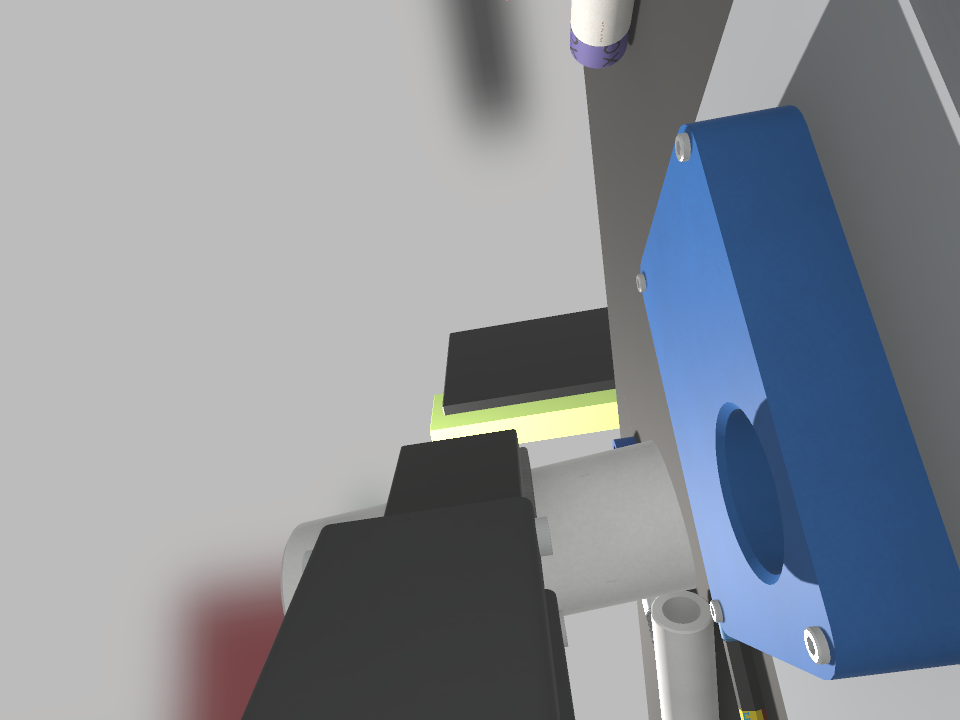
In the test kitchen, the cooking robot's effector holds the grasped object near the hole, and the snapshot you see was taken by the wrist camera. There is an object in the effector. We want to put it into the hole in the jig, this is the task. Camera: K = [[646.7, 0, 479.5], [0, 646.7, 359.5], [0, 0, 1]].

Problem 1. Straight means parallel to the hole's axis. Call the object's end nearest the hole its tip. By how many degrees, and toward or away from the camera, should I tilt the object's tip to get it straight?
4 degrees, away from the camera.
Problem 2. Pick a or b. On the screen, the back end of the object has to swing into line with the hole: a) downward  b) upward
b
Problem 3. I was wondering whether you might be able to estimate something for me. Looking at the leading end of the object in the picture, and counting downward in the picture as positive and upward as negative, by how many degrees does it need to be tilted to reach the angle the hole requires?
+4°
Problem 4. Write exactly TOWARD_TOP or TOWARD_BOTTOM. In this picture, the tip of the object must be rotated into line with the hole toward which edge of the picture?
TOWARD_BOTTOM
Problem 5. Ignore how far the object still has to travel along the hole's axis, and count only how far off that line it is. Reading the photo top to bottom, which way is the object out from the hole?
Toward the bottom
